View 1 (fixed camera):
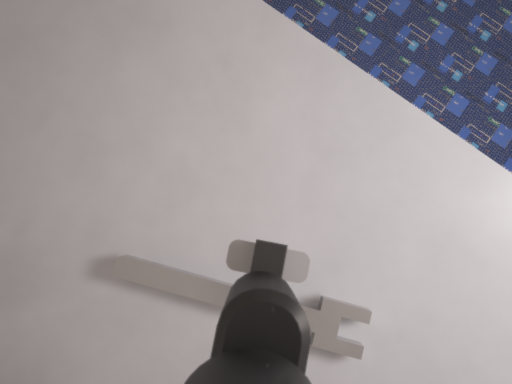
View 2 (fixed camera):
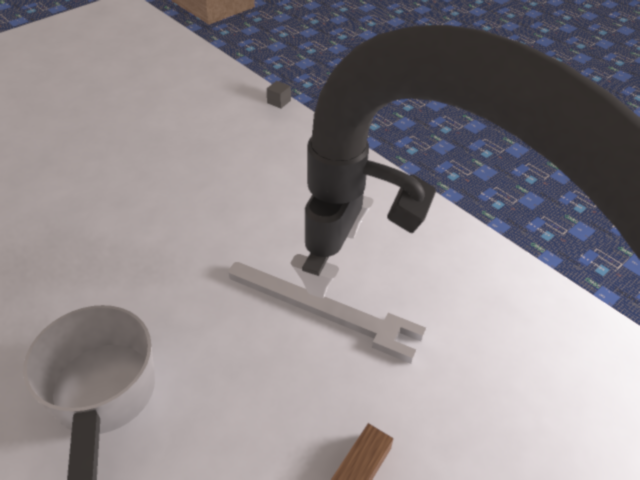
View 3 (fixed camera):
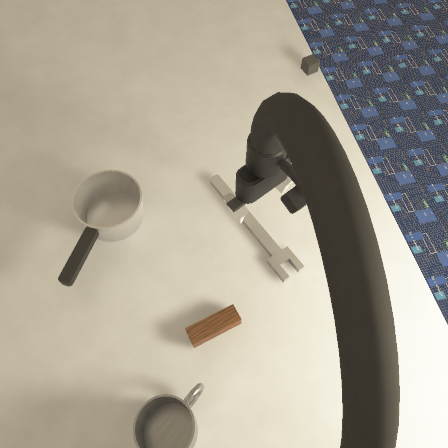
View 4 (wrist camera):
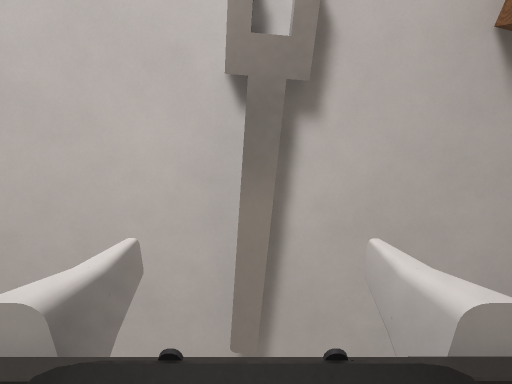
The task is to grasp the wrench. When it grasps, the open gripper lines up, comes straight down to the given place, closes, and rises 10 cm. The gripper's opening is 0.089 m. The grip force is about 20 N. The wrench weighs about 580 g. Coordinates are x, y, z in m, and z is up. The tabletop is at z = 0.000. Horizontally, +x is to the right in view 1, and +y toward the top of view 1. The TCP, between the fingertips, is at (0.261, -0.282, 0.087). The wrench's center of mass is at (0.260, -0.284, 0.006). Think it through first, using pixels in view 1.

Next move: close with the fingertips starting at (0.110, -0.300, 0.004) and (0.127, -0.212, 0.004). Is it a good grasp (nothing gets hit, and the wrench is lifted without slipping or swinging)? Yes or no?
Open fingertips: (99, 317) and (120, 227)
Their height above the table: 0.004 m
Way in: clear.
The fingers overlap it by 0.009 m from their tips.
They meet a corner or a slope.
That's too steep for friction to hold.
Answer: No
